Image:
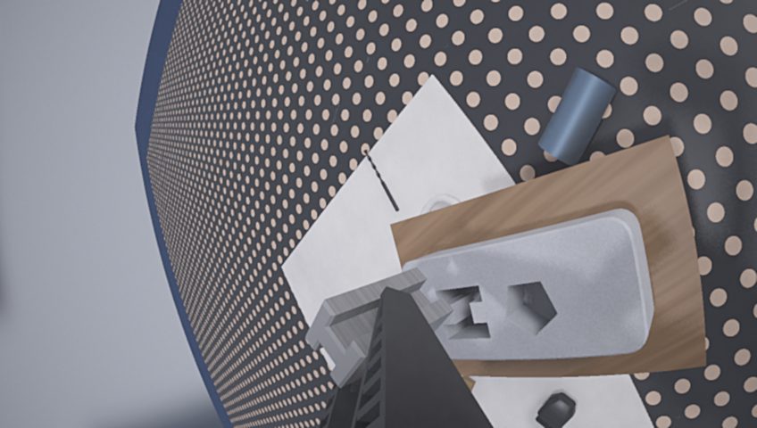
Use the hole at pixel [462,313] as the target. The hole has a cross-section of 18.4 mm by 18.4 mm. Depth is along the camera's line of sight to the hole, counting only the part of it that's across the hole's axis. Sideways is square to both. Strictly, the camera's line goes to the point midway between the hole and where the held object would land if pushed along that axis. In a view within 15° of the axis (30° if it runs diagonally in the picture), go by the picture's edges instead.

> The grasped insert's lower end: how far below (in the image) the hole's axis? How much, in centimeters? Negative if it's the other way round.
-0.9
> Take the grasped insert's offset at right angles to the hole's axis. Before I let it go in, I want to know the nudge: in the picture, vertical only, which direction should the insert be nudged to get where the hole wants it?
Down
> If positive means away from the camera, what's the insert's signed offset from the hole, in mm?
+2 mm
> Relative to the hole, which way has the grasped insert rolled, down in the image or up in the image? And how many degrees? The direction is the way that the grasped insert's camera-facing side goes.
Up, 35°
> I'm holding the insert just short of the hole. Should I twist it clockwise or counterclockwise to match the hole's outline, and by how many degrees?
Clockwise, 35 degrees.
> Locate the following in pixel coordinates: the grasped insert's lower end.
(422, 305)
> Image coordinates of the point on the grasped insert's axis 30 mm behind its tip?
(351, 338)
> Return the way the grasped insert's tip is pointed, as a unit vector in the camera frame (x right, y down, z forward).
[0.71, -0.13, 0.69]
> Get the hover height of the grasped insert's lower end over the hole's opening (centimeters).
1.3 cm
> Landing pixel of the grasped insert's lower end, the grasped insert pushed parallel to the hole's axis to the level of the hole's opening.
(446, 293)
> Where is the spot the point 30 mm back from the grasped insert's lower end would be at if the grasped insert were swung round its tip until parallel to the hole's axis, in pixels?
(351, 338)
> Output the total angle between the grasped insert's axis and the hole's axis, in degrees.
0°
